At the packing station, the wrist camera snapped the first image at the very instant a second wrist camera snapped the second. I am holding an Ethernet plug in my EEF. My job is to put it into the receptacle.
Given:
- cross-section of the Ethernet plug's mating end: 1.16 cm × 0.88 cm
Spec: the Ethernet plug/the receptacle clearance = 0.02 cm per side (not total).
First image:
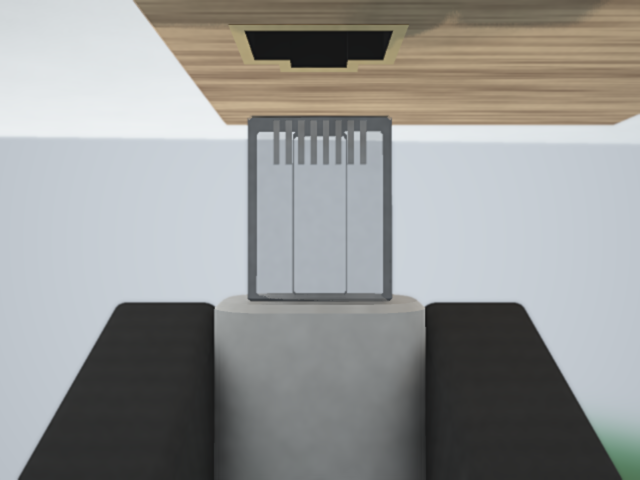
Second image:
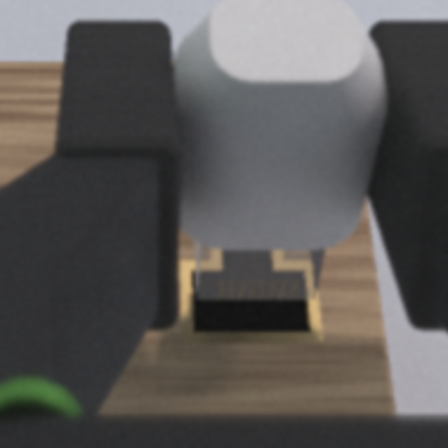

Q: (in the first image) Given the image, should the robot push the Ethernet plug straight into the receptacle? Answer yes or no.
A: Yes. It's lined up and straight, so guide it straight in.
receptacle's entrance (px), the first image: (318, 45)
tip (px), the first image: (319, 124)
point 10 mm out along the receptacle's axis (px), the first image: (318, 160)
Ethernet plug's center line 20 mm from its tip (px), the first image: (319, 356)
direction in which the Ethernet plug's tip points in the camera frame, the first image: [0.00, -1.00, 0.02]
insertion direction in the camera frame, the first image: [0.00, -1.00, 0.02]
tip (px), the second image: (253, 269)
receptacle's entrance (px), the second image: (250, 300)
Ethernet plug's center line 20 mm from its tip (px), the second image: (268, 159)
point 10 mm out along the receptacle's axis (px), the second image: (256, 252)
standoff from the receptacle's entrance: 7 mm
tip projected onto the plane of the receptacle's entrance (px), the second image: (249, 301)
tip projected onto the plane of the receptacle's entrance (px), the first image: (319, 45)
